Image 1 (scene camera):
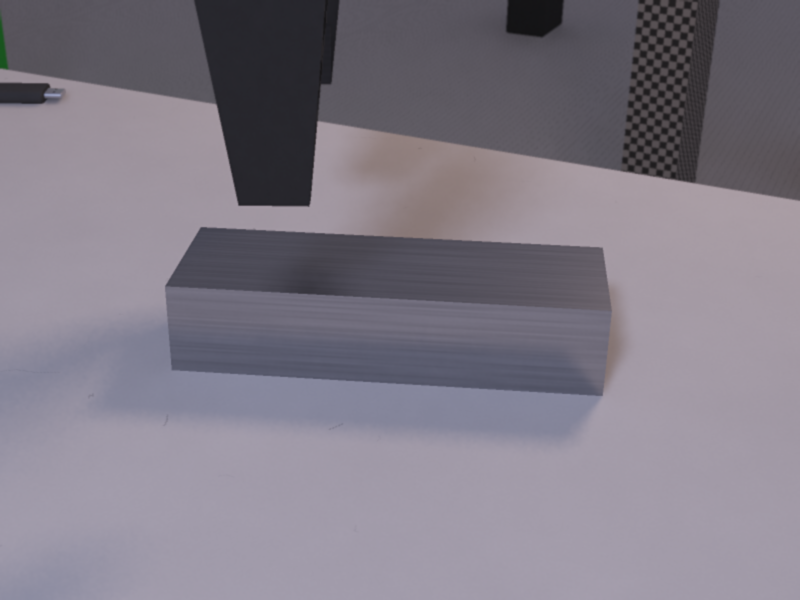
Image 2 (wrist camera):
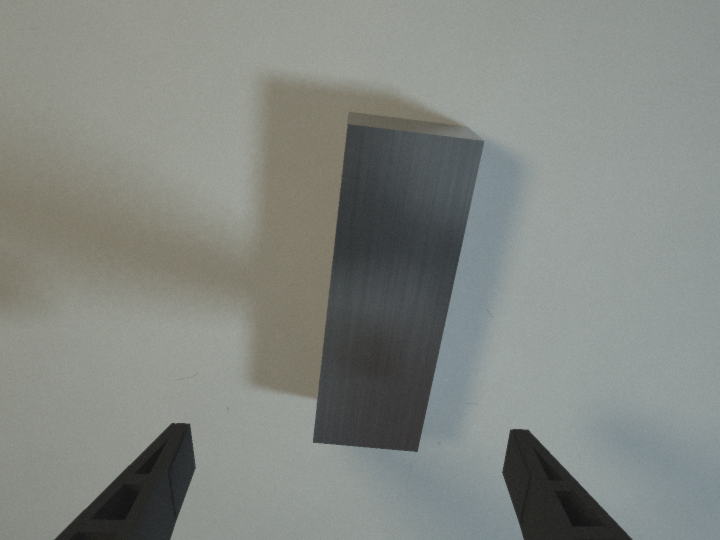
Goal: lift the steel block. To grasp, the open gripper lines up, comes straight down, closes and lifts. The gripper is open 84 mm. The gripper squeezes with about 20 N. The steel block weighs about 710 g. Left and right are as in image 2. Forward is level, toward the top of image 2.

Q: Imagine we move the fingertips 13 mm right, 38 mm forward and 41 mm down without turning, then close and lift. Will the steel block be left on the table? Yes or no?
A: No

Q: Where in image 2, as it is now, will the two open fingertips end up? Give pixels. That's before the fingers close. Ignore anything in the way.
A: (254, 255) and (526, 262)
